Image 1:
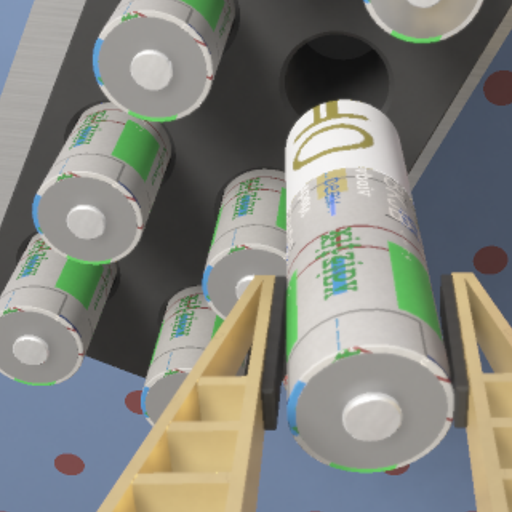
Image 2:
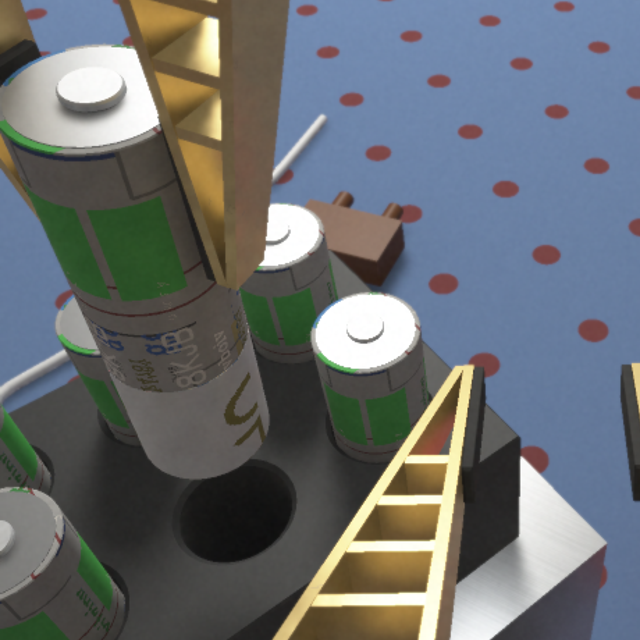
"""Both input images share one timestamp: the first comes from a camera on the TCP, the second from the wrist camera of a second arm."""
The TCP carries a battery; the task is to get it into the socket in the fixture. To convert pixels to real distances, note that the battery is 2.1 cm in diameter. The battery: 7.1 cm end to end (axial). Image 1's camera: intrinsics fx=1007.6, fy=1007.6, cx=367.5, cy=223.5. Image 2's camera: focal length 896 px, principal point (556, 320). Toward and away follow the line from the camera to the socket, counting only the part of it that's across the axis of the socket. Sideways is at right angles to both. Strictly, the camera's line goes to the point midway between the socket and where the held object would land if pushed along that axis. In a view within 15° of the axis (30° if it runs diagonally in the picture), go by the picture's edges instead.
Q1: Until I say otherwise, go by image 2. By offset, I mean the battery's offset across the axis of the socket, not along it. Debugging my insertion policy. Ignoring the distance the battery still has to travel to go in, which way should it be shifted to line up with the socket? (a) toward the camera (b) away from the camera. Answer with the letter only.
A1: b
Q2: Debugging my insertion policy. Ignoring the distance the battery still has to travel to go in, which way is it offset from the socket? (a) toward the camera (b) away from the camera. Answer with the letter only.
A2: a
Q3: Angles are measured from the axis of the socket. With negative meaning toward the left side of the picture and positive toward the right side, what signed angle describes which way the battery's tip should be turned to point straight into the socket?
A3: +2.5°
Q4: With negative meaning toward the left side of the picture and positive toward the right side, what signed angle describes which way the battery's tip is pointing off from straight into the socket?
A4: -2.5°
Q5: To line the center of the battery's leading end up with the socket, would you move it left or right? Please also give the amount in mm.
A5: 1.3 mm left
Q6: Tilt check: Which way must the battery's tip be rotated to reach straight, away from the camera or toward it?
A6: The tip must be rotated 3.5° toward the camera.
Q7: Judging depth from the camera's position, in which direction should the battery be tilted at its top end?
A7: Away from the camera's position
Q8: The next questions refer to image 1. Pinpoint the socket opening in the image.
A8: (336, 86)
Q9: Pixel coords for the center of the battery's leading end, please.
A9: (343, 151)
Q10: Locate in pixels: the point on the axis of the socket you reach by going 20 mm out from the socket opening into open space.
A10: (333, 128)
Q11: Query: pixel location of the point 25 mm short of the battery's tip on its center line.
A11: (351, 223)
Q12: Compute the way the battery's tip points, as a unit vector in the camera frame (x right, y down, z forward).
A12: [-0.07, -0.52, 0.85]
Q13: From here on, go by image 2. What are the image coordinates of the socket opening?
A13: (235, 509)
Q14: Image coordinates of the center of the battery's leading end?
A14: (207, 427)
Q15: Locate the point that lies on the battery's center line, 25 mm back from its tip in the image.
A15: (176, 338)
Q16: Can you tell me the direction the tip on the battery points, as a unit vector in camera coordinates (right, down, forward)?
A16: [-0.11, 0.64, 0.76]
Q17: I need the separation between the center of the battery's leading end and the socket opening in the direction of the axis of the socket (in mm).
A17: 29.6
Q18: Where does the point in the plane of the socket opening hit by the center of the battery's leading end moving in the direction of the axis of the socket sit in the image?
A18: (244, 512)
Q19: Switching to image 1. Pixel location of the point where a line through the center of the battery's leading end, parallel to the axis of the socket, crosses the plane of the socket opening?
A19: (346, 85)
